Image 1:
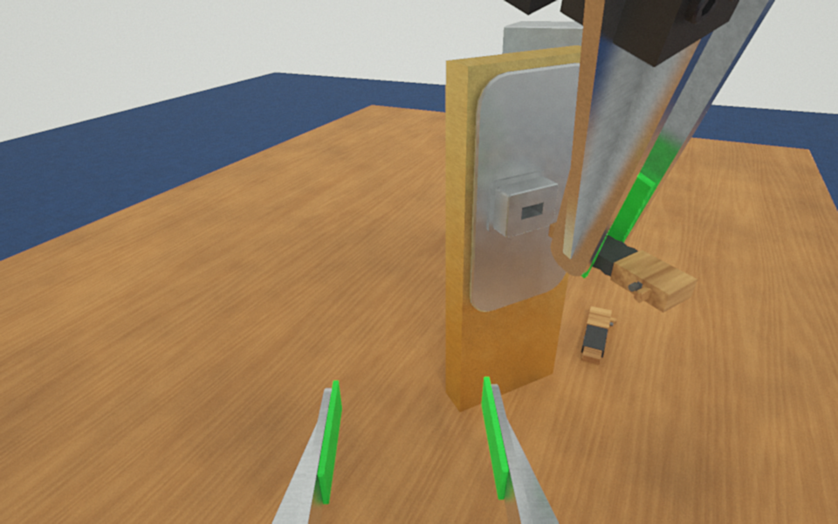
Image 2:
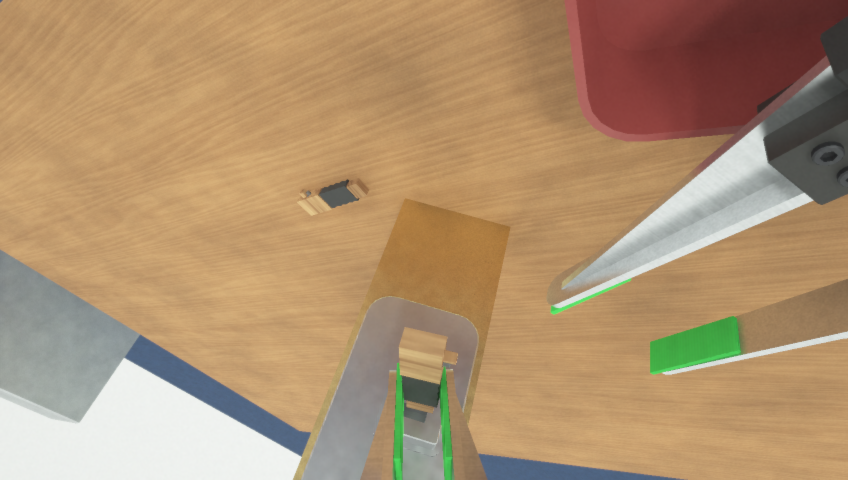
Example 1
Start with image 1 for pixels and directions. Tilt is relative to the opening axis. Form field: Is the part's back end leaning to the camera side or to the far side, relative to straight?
The back end leans 6° to the far side.
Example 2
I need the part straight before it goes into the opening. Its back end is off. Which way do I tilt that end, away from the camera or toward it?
Toward the camera.
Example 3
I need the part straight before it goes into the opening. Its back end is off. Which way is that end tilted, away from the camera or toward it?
Away from the camera.
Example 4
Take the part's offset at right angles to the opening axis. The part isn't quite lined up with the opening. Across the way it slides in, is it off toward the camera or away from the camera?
toward
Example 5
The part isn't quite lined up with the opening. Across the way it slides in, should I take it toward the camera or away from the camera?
away
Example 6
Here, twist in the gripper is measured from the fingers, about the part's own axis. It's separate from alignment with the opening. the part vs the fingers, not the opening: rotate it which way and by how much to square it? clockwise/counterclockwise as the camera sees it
counterclockwise, 15°
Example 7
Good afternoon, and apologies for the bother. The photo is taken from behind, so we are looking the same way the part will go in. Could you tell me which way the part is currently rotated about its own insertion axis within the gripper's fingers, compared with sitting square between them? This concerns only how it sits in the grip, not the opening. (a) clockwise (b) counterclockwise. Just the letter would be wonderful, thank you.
a
